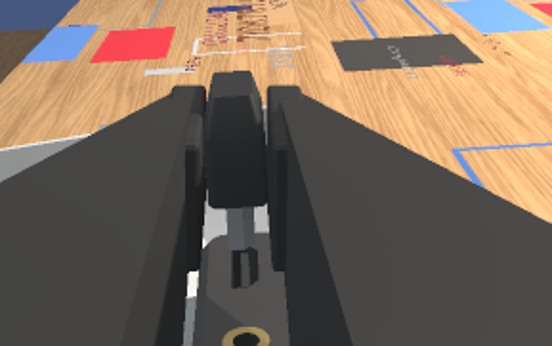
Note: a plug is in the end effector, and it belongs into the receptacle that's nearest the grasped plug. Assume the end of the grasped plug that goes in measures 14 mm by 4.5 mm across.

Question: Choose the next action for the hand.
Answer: It's lined up and straight, so push it straight in.
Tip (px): (242, 230)
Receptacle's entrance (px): (244, 265)
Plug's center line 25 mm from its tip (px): (232, 94)
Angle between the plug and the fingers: 91°
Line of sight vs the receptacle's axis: 60°
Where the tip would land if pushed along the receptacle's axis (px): (244, 265)
